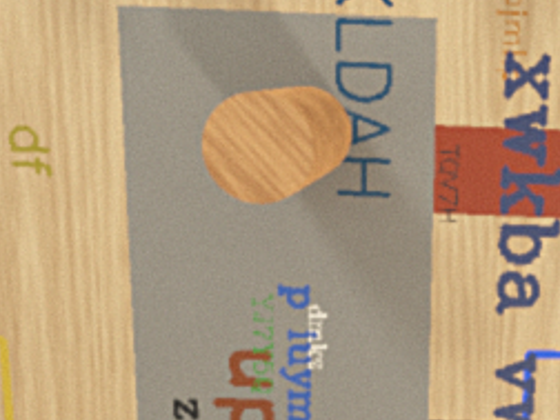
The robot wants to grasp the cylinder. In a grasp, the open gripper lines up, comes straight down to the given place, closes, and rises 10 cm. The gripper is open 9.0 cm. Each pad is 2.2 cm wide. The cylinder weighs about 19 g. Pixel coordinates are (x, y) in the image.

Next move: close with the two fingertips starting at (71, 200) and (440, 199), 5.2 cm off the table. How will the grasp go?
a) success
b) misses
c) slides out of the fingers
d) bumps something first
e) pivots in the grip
a
